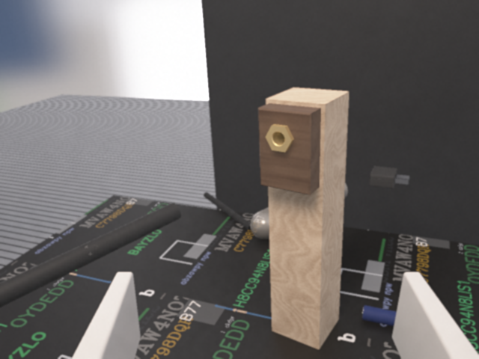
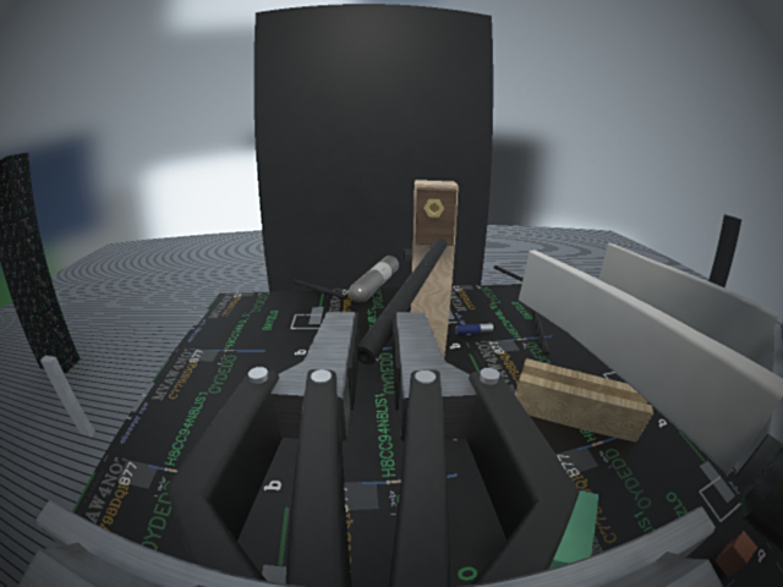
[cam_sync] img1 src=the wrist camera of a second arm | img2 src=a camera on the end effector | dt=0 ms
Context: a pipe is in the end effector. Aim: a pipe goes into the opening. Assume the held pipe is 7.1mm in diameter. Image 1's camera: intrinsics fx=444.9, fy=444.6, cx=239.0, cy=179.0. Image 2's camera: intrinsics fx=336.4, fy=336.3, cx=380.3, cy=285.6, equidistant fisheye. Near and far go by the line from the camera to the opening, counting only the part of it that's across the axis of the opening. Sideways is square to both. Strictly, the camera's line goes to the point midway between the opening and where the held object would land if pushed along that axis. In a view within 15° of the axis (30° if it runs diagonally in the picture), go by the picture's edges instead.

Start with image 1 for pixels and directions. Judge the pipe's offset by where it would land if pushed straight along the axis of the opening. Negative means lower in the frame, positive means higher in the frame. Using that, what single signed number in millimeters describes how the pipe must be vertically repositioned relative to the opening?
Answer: +5 mm
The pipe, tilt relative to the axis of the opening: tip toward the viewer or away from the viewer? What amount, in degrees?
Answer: 14 degrees toward
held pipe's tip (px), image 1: [175, 210]
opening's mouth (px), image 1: [278, 138]
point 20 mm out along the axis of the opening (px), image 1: [259, 149]
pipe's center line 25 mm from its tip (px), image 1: [120, 237]
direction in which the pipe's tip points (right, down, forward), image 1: [0.74, -0.35, 0.58]
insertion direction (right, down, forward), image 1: [0.55, -0.34, 0.76]
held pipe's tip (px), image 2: [441, 243]
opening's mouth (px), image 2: [434, 208]
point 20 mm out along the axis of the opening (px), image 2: [434, 212]
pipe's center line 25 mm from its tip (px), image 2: [430, 260]
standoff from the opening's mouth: 90 mm
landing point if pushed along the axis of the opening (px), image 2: [436, 213]
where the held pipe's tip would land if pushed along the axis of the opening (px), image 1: [281, 147]
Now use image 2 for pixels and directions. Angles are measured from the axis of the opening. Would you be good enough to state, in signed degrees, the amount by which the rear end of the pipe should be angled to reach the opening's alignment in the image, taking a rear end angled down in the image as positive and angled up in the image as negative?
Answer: -4°
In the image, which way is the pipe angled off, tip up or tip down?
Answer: Tip up
